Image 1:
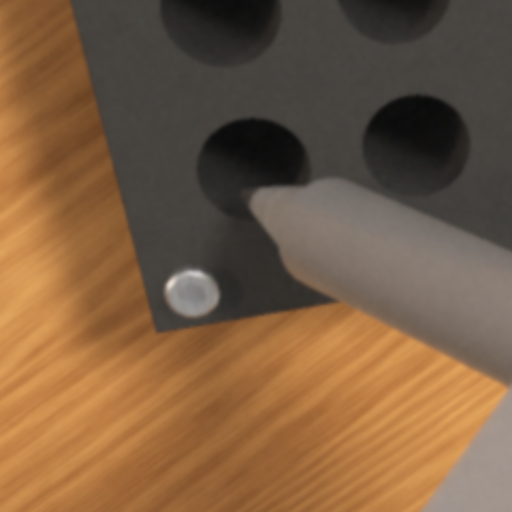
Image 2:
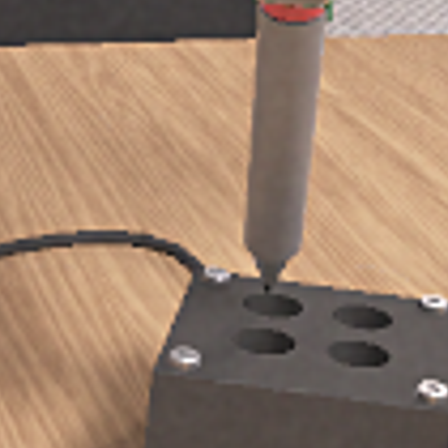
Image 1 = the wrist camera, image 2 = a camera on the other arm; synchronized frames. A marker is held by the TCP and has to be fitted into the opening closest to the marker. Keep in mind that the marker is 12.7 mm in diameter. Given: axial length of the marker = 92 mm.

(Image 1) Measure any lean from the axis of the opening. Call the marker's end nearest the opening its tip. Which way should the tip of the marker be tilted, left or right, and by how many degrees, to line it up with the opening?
Right, 29 degrees

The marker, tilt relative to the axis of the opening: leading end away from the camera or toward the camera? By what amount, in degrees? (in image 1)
Away, 1°

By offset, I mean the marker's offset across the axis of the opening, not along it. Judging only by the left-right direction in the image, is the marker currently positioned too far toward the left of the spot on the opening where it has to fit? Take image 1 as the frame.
Yes

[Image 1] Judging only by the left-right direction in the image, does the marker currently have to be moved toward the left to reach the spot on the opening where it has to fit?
No

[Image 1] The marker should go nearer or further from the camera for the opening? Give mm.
Nearer, 1.7 mm.
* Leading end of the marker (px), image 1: (245, 193)
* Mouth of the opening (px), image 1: (254, 170)
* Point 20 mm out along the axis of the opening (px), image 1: (268, 239)
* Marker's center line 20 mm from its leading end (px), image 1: (342, 239)
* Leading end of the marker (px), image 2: (267, 290)
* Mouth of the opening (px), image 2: (273, 305)
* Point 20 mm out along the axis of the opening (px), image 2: (283, 219)
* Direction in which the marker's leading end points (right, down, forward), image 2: [0.05, 0.75, 0.65]
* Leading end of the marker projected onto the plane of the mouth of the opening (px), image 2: (266, 301)
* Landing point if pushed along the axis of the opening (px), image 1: (243, 185)

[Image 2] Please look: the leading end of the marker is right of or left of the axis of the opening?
Left

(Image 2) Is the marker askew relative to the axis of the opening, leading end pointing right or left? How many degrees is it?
Right, 1°
